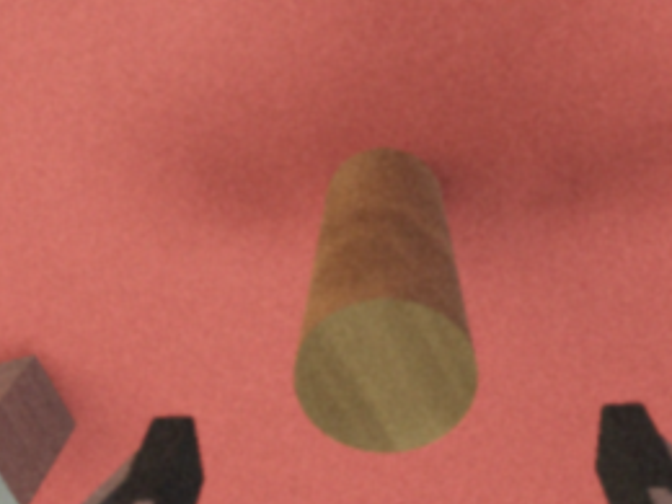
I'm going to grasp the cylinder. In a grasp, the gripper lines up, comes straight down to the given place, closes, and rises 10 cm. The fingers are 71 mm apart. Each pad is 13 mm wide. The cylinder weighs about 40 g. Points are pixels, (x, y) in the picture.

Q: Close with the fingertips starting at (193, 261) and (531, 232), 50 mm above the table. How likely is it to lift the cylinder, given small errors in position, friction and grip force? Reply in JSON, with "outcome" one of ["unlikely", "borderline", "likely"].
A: {"outcome": "borderline"}
